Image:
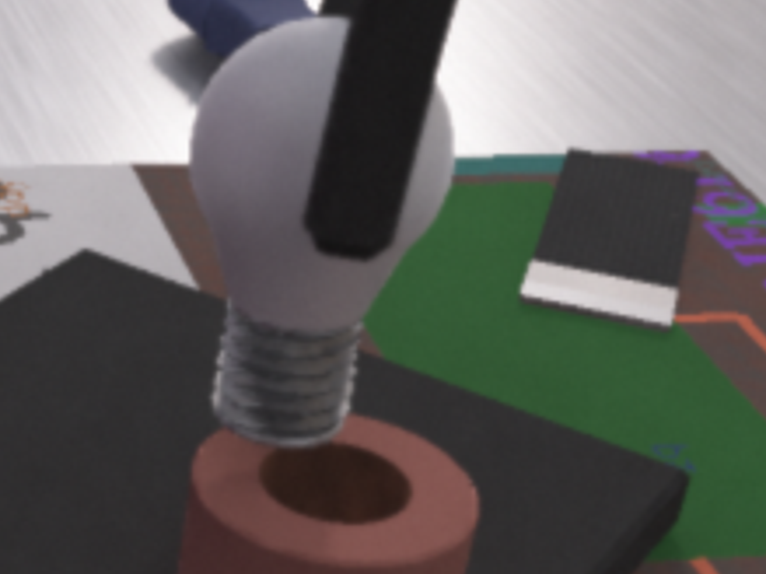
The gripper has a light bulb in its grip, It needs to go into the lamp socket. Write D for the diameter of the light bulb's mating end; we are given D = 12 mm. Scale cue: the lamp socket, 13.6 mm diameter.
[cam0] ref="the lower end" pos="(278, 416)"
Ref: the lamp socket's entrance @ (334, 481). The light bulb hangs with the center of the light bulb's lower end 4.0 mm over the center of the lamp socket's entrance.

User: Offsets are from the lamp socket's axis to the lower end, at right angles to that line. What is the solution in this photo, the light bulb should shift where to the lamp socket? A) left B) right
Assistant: B
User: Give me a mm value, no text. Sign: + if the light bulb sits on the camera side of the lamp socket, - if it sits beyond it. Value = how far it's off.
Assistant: -2.8
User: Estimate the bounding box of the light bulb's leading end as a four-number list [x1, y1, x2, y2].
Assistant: [213, 384, 342, 450]
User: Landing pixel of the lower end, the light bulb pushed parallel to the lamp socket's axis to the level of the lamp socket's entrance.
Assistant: (271, 454)
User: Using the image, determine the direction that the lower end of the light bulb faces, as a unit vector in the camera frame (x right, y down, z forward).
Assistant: [-0.04, 0.84, 0.54]
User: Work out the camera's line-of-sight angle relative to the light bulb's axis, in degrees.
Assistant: 60.3°
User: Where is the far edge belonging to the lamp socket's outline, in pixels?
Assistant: (340, 442)
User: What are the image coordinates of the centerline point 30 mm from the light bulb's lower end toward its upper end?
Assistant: (328, 100)
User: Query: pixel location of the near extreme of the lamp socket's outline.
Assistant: (328, 522)
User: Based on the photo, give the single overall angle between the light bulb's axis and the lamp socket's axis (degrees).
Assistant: 0.6°
